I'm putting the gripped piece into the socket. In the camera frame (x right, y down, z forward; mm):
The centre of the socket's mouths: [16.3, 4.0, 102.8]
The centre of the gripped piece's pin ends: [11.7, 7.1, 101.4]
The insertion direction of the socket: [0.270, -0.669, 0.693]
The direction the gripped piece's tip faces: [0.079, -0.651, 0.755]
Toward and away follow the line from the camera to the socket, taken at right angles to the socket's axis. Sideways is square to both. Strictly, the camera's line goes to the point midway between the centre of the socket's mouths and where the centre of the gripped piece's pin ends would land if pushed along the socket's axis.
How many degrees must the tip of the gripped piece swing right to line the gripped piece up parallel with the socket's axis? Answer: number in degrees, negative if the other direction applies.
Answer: 10.8
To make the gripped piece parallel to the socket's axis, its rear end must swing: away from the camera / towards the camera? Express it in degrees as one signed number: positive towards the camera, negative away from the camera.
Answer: -4.0
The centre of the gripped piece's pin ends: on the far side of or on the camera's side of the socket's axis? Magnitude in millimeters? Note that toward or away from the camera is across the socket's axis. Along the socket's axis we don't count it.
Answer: far side, 1.5 mm
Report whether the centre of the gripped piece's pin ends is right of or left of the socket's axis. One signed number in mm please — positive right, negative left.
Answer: -3.4
